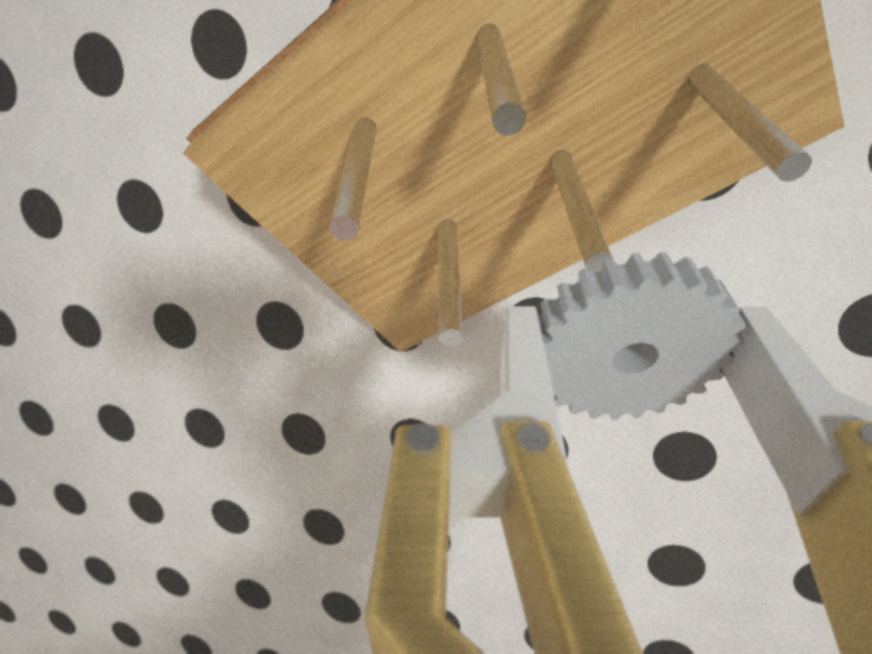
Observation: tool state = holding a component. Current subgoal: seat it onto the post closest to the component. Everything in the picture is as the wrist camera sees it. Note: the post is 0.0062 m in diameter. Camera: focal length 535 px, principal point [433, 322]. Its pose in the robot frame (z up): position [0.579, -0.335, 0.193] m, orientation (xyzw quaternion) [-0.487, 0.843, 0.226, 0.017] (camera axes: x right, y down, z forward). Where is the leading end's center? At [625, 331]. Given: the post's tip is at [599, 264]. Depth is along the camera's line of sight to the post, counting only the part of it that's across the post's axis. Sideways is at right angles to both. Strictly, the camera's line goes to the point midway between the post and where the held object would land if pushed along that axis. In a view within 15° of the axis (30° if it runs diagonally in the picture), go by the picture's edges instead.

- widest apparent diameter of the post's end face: 29 px
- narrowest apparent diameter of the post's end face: 21 px
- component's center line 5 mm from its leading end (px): [632, 349]
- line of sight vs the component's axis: 48 degrees
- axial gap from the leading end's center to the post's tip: 22.4 mm
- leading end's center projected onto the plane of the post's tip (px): [599, 261]
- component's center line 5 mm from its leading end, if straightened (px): [632, 349]
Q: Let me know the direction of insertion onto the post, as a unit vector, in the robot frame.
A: [0.43, 0.00, -0.90]
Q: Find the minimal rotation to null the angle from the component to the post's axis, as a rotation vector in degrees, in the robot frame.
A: [0, 0, 0]
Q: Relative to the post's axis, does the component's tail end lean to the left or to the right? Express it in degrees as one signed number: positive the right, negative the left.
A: 0
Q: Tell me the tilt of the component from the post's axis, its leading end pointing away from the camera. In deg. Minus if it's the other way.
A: 0
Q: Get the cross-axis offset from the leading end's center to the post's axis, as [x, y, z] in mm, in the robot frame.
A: [-0.6, 0.3, -0.3]
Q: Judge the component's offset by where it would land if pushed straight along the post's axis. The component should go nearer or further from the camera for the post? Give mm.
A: Further, 0.7 mm.
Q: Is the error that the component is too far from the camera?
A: No
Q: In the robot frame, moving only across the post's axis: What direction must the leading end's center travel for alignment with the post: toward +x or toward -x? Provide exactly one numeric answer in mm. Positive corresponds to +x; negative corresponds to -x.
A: -0.6
